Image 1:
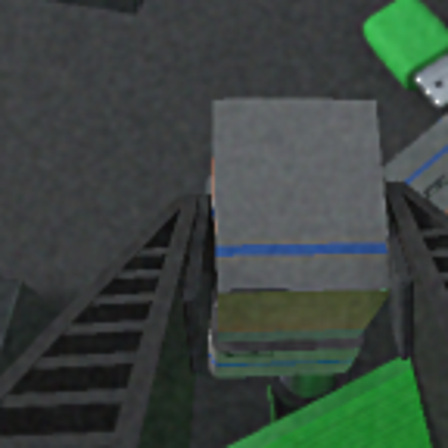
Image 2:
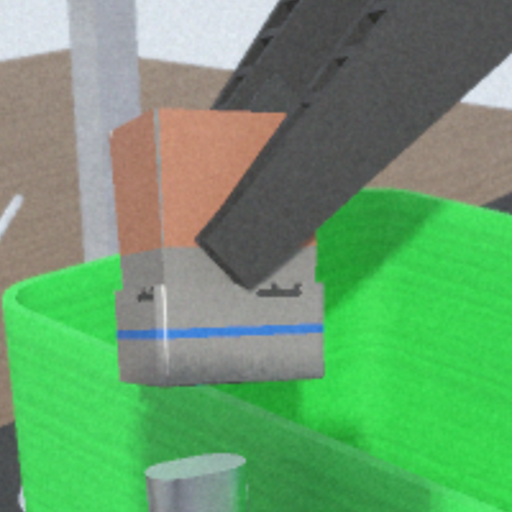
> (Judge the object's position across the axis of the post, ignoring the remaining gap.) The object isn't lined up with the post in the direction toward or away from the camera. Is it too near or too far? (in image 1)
Too near
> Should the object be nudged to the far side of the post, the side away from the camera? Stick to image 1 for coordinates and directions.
Yes
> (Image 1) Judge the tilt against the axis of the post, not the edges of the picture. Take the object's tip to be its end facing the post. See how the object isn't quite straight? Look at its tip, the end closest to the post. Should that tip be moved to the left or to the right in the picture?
Right
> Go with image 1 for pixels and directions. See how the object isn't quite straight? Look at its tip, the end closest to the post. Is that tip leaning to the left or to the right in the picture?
Left
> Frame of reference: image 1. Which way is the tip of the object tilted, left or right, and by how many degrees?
Left, 7 degrees
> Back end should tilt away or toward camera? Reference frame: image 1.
away
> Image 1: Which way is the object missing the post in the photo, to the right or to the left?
It's missing it to the left.
